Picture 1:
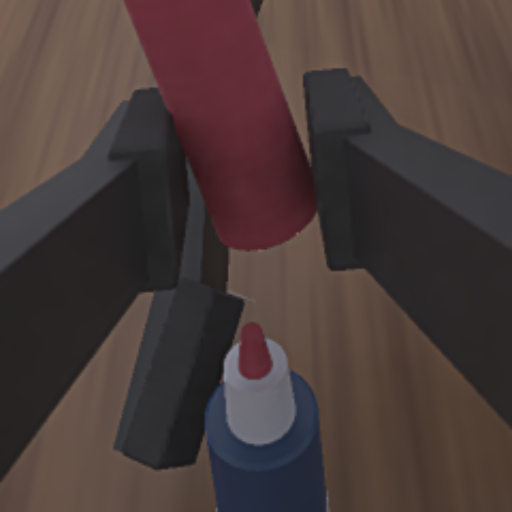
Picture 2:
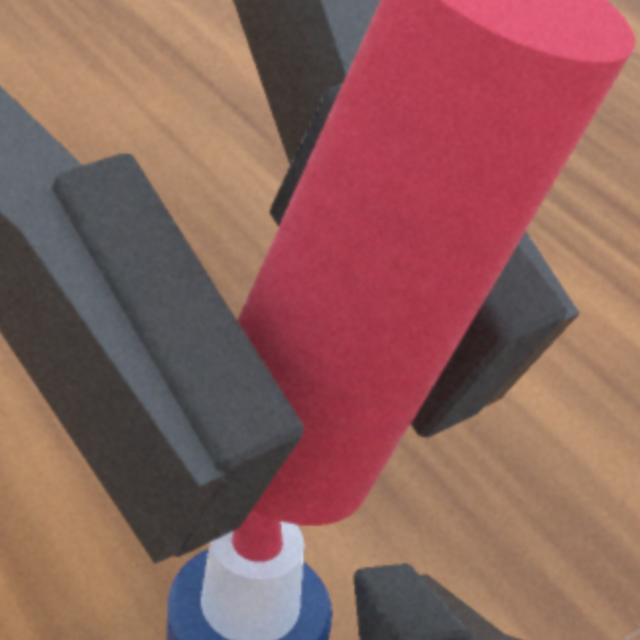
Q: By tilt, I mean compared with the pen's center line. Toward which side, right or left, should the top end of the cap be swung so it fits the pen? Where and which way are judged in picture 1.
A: right

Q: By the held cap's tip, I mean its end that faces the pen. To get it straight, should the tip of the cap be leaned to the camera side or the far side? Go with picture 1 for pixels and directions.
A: Lean it 8° to the far side.

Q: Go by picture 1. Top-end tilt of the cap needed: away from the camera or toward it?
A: The top end needs tilting 8° toward the camera.

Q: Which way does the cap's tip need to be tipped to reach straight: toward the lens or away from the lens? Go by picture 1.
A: Away from the lens, by 8°.

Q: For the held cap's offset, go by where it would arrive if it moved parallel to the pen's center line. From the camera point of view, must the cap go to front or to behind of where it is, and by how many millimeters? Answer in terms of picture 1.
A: To front, 6 mm

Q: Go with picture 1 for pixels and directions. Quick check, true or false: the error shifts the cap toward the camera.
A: False

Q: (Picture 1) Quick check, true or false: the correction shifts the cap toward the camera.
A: True

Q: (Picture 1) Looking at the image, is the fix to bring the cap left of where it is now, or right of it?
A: The fix is to bring it left.

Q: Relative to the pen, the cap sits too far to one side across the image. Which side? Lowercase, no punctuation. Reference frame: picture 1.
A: right

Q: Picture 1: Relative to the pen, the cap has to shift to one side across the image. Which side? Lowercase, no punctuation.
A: left
